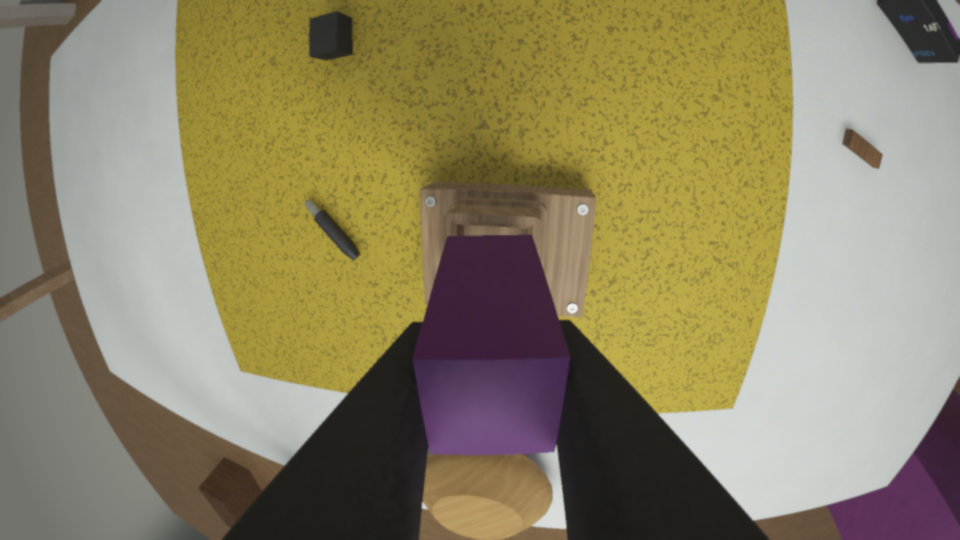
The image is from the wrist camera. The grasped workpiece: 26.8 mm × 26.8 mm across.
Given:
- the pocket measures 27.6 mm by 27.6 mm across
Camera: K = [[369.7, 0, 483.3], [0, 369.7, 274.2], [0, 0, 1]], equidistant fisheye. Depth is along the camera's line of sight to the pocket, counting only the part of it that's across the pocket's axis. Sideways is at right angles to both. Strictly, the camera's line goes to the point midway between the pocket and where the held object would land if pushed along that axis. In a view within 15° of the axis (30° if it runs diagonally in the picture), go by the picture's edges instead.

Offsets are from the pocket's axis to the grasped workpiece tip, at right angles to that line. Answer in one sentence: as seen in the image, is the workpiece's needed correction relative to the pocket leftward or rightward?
Its needed correction is leftward.
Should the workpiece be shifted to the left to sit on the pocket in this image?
Yes
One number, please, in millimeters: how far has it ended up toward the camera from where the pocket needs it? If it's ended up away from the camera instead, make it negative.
+5 mm
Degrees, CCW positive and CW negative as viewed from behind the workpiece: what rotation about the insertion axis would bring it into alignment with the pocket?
-2°
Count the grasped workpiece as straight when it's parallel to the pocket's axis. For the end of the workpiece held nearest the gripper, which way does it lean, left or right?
right
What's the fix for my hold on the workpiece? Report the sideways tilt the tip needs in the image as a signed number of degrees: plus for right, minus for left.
10°
